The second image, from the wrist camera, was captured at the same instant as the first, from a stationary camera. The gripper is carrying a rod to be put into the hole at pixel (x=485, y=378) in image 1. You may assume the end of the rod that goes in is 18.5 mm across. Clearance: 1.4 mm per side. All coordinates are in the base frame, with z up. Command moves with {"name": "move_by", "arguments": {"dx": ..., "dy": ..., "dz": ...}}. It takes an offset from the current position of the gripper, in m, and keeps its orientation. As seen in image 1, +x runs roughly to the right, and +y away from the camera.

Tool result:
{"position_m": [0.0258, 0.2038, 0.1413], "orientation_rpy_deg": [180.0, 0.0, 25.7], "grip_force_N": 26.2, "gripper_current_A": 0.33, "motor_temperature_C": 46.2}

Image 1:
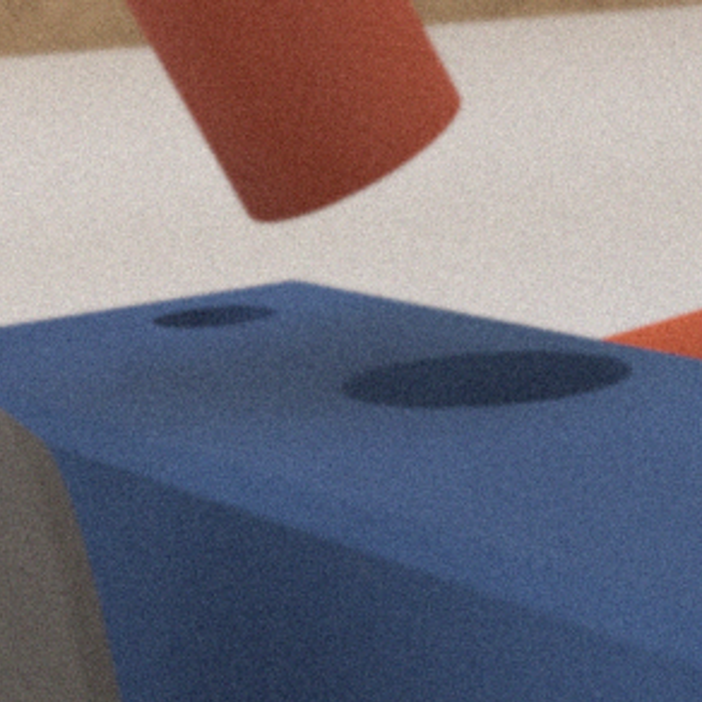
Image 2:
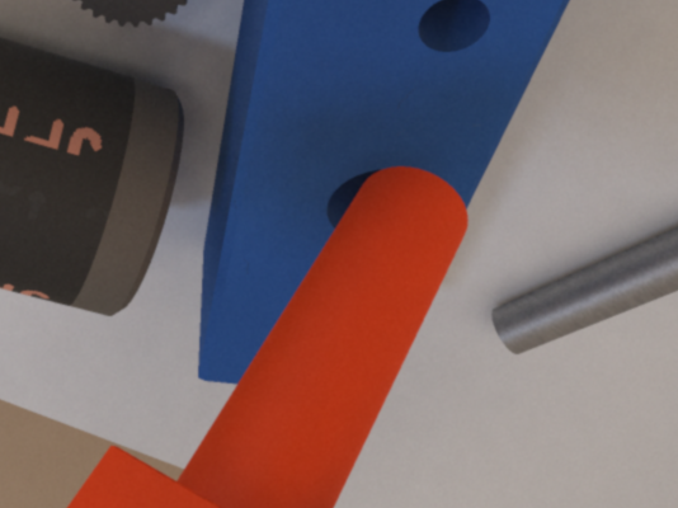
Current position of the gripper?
[0.0258, 0.2038, 0.1413]
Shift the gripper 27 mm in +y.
{"name": "move_by", "arguments": {"dx": 0.0000, "dy": 0.0270, "dz": 0.0000}}
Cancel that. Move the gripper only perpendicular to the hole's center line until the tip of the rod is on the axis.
{"name": "move_by", "arguments": {"dx": 0.0069, "dy": -0.0142, "dz": 0.0000}}
